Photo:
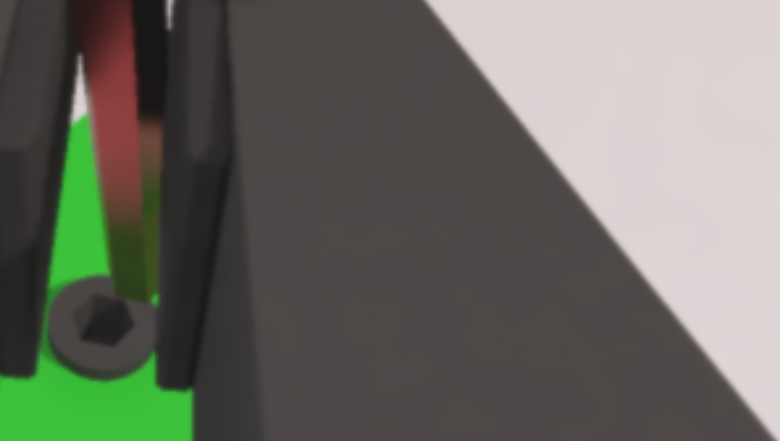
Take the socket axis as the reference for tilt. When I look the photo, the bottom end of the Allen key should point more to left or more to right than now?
left
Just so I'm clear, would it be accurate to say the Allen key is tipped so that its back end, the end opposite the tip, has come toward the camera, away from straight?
Yes
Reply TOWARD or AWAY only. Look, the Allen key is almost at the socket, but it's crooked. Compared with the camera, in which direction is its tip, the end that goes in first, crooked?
AWAY
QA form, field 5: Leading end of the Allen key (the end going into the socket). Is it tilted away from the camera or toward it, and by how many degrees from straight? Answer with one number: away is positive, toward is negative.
16°
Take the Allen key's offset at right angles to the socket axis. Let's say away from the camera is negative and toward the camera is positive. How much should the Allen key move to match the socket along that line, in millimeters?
-2.8 mm
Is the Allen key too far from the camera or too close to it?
Too close to the camera, by 2.8 mm.
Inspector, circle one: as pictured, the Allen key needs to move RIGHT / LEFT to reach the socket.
Left
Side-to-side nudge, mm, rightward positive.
-3.1 mm
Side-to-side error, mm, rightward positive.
3.1 mm
